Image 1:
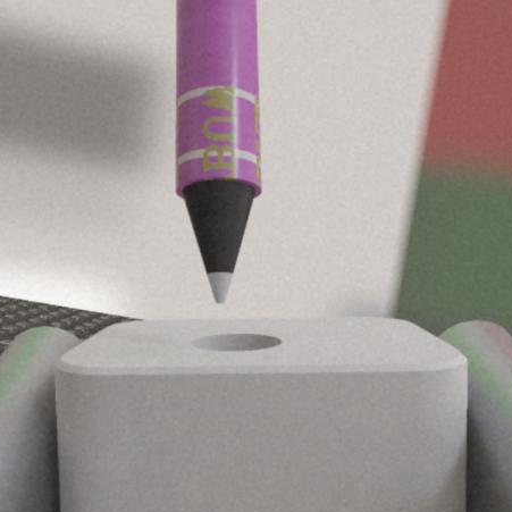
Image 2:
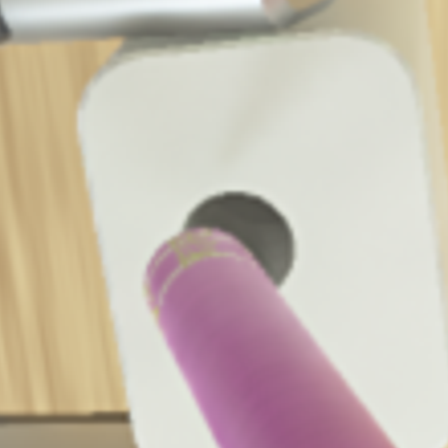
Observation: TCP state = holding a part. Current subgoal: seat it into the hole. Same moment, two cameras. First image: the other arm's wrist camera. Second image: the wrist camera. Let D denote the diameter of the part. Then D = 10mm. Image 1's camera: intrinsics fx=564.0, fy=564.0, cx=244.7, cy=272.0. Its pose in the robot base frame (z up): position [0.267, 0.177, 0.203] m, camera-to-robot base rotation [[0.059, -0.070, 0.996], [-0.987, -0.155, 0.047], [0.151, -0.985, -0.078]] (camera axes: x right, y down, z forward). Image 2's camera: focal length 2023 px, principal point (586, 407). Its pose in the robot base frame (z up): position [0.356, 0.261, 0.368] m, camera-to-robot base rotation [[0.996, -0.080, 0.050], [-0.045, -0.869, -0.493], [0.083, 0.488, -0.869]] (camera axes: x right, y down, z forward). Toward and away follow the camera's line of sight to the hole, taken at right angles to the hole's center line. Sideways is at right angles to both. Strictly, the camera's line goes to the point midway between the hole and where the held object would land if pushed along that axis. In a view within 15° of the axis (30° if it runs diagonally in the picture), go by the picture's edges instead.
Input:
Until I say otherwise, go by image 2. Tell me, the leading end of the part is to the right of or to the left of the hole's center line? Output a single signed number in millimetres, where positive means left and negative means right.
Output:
4.6
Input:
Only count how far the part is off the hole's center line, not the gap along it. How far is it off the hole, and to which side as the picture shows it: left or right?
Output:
4.6 mm to the left
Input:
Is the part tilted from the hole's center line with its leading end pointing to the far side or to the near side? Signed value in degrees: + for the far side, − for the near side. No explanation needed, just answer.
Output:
8
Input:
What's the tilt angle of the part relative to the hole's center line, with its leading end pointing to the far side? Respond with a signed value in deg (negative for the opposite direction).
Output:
8
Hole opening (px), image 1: (236, 341)
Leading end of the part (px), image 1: (220, 303)
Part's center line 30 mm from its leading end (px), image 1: (217, 58)
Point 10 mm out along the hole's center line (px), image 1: (234, 259)
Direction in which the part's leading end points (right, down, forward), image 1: [0.02, 0.98, -0.18]
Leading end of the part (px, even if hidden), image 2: (181, 252)
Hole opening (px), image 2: (237, 247)
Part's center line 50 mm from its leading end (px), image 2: (277, 406)
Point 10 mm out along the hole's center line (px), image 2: (227, 276)
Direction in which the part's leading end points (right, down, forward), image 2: [-0.32, -0.29, 0.90]
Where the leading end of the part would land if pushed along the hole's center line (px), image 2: (187, 237)
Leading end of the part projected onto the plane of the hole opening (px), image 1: (221, 349)
